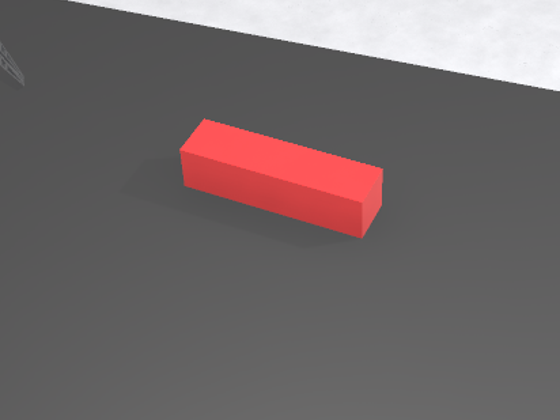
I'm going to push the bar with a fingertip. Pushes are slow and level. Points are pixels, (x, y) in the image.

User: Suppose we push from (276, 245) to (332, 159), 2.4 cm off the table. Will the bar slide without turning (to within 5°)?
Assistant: No
